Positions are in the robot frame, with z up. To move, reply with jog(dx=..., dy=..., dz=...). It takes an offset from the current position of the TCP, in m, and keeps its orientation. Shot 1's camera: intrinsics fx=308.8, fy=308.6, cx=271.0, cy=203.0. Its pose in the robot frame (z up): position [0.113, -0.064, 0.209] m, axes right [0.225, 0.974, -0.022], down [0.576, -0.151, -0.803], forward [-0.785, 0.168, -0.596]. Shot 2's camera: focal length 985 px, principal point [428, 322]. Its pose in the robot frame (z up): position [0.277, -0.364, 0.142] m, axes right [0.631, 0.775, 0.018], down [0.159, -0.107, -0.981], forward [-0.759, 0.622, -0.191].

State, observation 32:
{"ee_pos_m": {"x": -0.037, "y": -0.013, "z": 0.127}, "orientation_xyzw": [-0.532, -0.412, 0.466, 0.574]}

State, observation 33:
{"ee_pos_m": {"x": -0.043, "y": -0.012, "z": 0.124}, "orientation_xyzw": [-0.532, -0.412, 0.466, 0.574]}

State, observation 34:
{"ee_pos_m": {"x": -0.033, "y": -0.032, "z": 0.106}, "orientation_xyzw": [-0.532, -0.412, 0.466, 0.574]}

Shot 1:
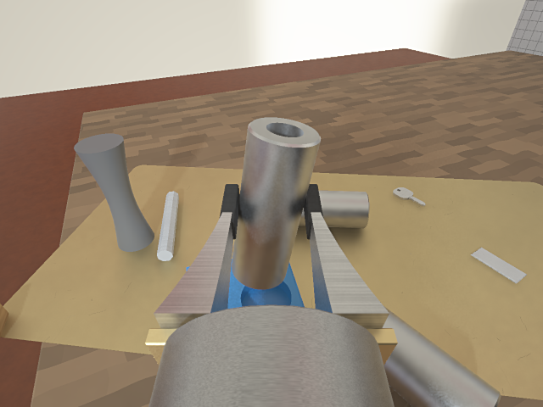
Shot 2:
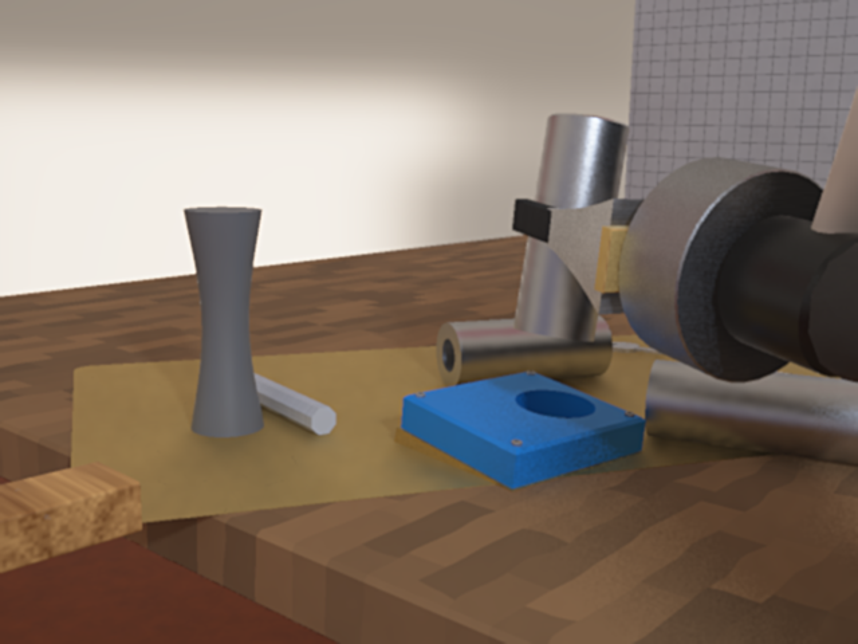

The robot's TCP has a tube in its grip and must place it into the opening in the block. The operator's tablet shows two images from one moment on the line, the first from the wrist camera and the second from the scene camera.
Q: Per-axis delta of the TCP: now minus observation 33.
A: {"x": 0.010, "y": -0.020, "z": -0.018}

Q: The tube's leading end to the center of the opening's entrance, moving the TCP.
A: jog(dx=-0.001, dy=0.004, dz=-0.033)
